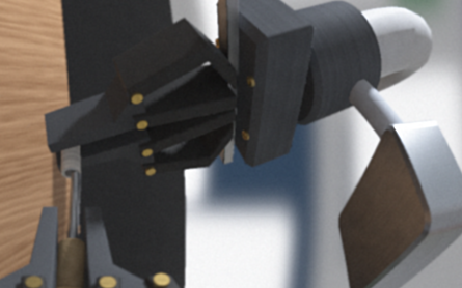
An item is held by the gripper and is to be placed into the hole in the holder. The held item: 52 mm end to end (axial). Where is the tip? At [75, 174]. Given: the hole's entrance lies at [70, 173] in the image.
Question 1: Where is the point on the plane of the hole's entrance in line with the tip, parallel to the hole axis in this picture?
[75, 172]
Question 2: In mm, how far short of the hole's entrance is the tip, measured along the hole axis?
1 mm
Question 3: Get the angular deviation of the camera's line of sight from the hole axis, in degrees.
52
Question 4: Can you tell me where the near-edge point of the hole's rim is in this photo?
[70, 169]
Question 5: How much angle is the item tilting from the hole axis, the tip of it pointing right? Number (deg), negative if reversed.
3
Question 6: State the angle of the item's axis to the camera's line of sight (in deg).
52
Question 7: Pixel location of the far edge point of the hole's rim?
[70, 176]
